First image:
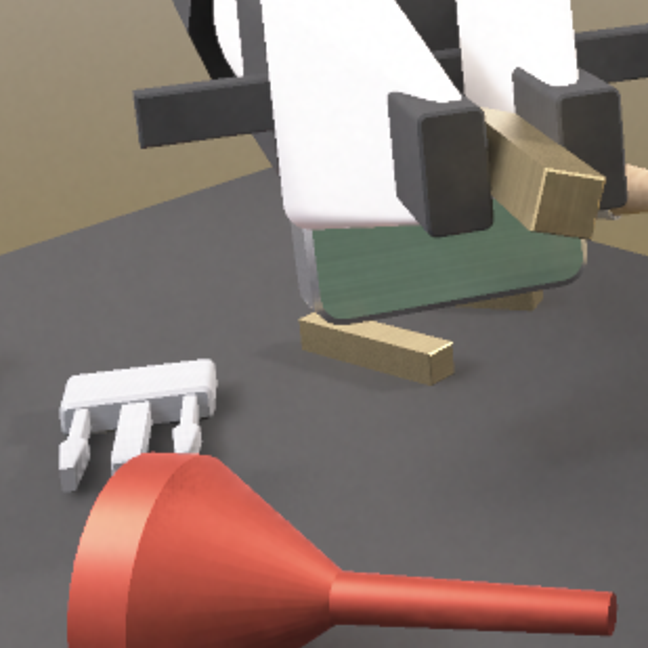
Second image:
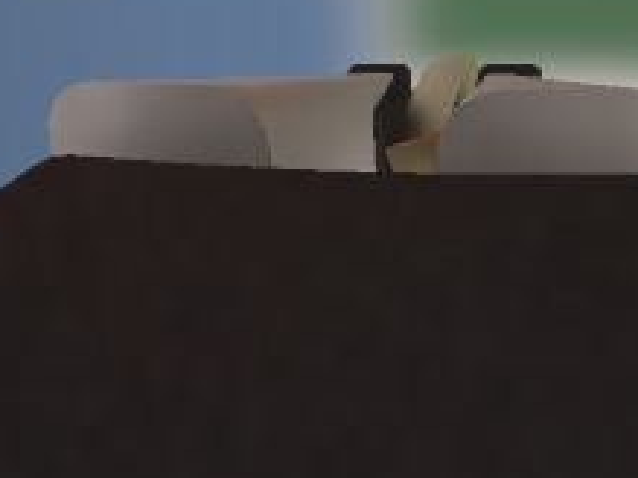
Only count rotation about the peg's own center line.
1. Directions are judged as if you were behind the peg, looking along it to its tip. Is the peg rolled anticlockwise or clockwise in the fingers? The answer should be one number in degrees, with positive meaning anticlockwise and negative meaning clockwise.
+18
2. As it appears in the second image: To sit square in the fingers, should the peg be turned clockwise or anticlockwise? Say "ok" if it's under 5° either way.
Clockwise
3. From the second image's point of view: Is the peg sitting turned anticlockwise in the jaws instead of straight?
Yes
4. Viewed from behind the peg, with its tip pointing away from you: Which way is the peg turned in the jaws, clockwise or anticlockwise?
Anticlockwise
